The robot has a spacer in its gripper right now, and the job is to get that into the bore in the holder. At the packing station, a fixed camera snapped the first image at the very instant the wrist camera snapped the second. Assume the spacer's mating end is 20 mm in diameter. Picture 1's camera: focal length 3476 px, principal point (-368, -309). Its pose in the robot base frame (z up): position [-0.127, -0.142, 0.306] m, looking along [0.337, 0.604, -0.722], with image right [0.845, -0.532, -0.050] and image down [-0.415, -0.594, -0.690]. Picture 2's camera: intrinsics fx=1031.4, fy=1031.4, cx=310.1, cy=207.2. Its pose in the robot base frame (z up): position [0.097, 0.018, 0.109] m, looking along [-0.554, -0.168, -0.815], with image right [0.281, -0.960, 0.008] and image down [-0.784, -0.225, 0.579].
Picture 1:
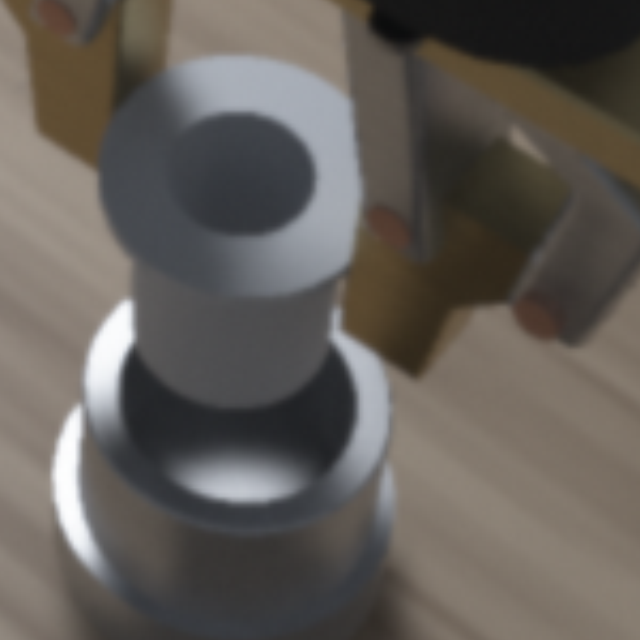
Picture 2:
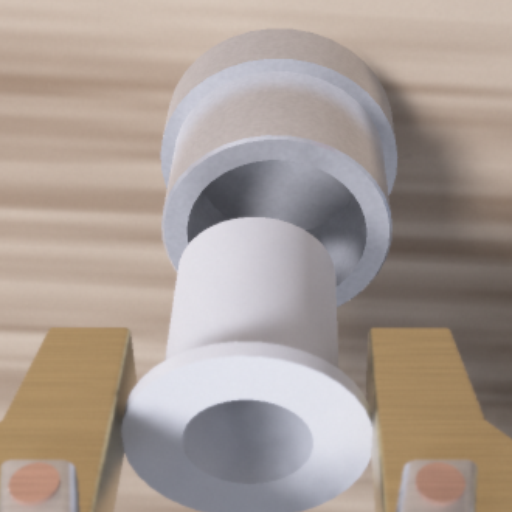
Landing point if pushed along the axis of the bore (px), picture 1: (223, 375)
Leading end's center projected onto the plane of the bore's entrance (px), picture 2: (259, 230)
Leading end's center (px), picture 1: (230, 319)
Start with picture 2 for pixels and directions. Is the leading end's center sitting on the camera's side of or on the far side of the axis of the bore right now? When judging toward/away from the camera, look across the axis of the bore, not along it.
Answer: Camera's side
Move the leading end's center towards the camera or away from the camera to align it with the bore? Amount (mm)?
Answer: Away, 1 mm
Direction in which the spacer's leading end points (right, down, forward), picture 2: [0.00, -0.62, 0.78]
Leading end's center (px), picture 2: (256, 278)
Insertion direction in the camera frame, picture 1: [0.05, 0.69, 0.72]
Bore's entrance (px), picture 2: (277, 235)
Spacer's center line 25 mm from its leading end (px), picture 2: (248, 434)
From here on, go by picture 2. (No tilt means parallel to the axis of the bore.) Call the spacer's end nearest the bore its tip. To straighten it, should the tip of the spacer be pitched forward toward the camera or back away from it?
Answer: The tip should be pitched back away from the camera.
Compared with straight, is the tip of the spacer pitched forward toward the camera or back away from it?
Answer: The tip is pitched forward toward the camera.
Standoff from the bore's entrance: 10 mm
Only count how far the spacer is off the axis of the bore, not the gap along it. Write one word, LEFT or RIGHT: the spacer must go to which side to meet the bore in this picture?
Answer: RIGHT
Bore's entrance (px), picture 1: (237, 394)
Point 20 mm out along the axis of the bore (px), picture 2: (273, 335)
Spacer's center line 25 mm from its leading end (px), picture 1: (240, 180)
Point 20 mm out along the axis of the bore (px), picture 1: (252, 282)
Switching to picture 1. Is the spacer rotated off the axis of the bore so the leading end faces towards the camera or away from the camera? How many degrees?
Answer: Away, 3 deg
